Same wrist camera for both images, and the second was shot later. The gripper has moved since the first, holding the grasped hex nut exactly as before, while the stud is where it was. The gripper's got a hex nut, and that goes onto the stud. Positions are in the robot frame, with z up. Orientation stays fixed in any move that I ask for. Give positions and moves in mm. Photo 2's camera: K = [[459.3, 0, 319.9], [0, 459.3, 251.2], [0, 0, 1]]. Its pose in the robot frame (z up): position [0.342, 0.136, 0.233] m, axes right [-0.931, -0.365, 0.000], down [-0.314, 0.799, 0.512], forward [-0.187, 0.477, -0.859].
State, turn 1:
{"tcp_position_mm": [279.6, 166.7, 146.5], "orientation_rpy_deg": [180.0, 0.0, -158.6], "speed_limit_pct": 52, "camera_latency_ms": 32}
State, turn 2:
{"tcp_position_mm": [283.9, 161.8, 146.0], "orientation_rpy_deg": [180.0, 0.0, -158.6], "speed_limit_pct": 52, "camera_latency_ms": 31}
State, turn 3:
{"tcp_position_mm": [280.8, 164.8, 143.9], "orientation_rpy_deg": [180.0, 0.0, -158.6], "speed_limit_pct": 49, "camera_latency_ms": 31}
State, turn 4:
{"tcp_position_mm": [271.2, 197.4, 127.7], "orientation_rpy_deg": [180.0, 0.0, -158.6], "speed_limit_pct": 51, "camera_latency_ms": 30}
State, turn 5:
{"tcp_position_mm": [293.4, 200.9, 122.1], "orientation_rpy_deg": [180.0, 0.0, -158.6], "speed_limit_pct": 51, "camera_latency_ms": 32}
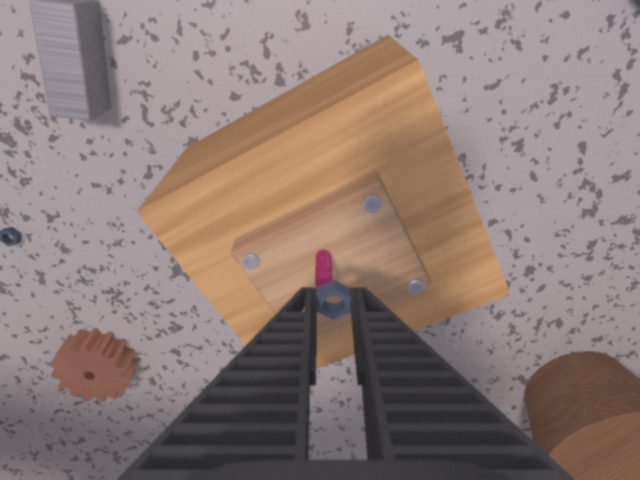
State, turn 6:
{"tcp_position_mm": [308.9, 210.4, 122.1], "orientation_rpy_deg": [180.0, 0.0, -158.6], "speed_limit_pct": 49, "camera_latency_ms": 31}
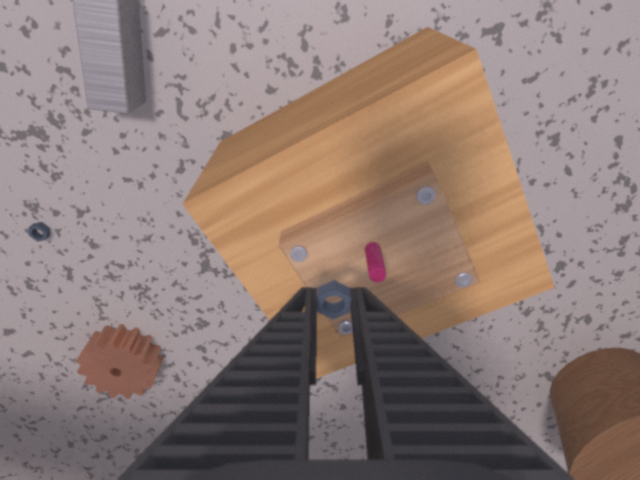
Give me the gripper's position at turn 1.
[279.6, 166.7, 146.5]
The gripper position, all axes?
[308.9, 210.4, 122.1]
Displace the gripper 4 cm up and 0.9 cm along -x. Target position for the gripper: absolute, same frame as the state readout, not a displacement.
[299.9, 210.4, 162.1]
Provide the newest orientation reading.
[180.0, 0.0, -158.6]
